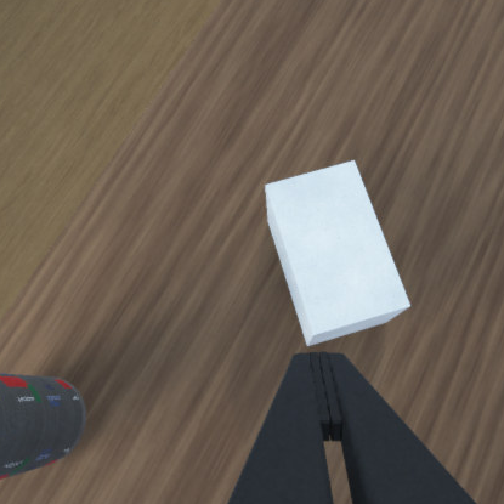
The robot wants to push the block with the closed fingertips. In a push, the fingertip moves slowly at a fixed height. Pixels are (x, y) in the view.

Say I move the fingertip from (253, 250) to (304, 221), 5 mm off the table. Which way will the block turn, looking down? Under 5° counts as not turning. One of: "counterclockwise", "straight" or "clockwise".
clockwise
